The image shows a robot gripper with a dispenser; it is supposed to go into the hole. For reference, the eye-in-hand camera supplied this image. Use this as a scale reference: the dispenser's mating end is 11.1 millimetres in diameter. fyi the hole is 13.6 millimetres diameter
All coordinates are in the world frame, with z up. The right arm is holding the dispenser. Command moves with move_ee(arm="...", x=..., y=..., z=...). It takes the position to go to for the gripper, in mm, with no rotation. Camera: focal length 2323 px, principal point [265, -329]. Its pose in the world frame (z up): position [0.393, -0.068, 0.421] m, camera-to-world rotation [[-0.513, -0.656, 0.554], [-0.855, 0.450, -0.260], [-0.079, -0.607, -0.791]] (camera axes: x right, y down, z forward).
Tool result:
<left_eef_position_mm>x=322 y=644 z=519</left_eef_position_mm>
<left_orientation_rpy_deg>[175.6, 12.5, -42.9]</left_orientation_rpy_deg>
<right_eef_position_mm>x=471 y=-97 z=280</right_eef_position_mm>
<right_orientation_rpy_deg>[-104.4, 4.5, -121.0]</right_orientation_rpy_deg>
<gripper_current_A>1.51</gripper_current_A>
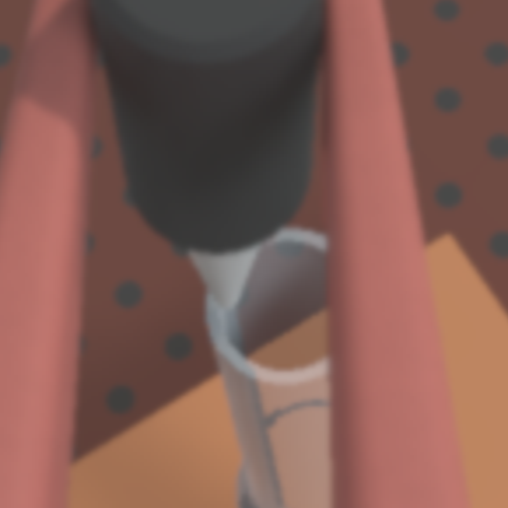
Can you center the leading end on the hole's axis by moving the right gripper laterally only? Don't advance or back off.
move_ee(arm="right", x=468, y=-102, z=280)

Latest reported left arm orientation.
[175.6, 12.5, -42.9]
